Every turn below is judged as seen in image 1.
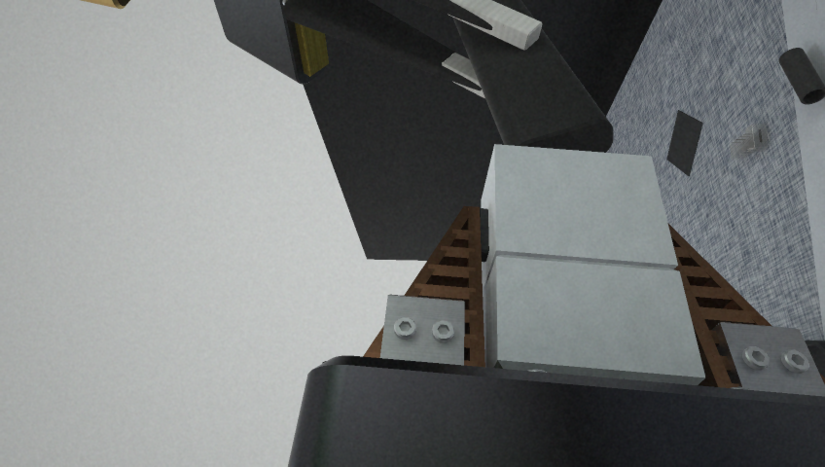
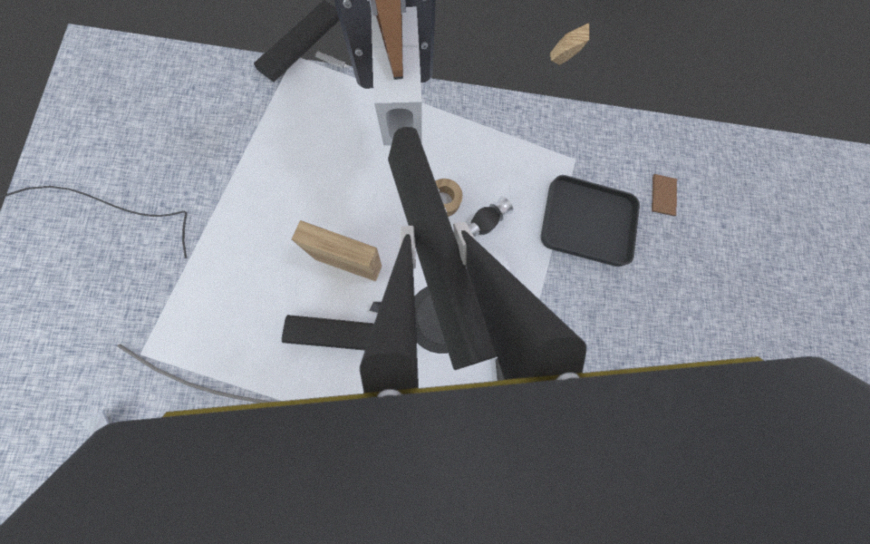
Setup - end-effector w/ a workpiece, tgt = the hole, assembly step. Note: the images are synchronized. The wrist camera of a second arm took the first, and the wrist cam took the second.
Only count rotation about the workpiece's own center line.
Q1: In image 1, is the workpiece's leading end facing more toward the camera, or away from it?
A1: toward
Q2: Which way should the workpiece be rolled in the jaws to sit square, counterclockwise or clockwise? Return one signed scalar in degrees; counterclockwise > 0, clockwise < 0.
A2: -17.4
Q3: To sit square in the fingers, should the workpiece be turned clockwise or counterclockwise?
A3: clockwise
